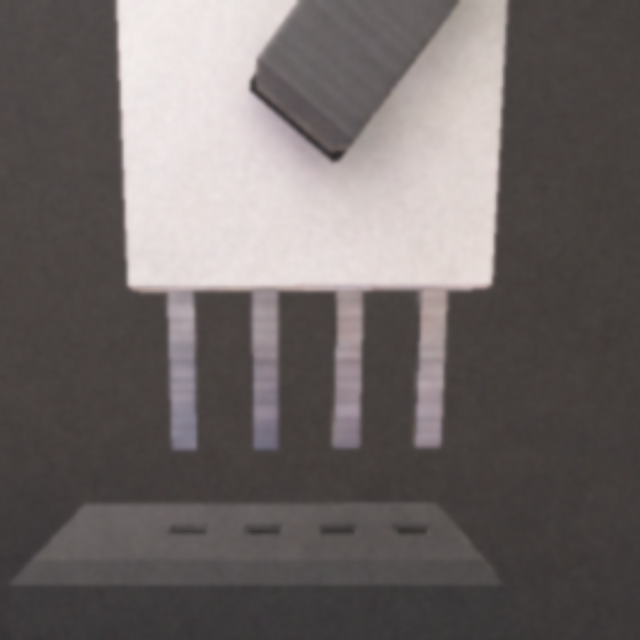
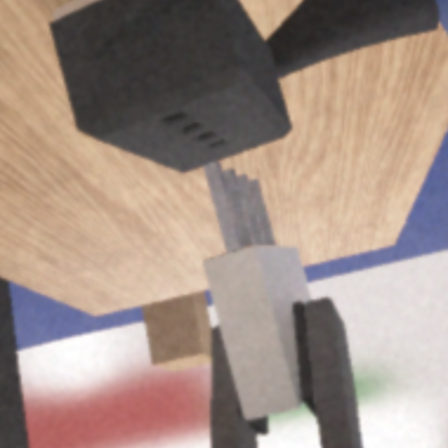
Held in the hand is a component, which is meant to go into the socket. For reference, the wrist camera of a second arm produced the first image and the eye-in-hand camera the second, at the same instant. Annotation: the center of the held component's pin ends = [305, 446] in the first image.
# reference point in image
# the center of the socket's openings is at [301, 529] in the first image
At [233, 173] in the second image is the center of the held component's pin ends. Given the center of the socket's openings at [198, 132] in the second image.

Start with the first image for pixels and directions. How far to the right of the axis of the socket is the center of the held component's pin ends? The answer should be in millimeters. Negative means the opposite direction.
+0.4
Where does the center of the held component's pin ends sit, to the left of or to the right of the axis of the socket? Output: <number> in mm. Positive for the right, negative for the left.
+0.4
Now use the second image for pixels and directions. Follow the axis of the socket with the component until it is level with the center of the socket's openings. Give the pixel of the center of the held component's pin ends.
[220, 124]
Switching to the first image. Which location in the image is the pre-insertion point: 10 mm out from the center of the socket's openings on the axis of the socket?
[302, 435]
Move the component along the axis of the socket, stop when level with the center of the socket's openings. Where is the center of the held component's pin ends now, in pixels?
[305, 539]
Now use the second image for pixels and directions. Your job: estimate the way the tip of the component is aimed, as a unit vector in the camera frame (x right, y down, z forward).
[-0.26, -0.96, 0.04]
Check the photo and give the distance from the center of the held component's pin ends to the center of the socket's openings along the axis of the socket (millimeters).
9.6 mm
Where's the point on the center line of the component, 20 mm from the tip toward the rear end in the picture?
[262, 277]
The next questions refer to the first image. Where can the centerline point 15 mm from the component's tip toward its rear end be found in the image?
[306, 290]
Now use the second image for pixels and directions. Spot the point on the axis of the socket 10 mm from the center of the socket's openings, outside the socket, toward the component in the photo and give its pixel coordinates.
[212, 183]
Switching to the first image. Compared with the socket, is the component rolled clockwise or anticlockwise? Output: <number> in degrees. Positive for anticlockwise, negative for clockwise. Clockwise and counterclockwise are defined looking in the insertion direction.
+2.2
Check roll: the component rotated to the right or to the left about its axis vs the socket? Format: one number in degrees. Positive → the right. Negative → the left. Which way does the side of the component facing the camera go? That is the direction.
+2.2
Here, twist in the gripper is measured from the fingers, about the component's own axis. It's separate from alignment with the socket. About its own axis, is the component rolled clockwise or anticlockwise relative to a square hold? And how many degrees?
0.0°
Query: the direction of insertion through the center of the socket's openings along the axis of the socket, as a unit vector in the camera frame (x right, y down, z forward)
[0.01, 0.97, 0.24]
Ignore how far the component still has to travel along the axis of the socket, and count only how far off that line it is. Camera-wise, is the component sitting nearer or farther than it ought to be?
nearer
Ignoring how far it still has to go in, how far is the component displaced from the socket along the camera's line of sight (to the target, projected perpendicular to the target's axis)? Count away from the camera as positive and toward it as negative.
-4.6 mm
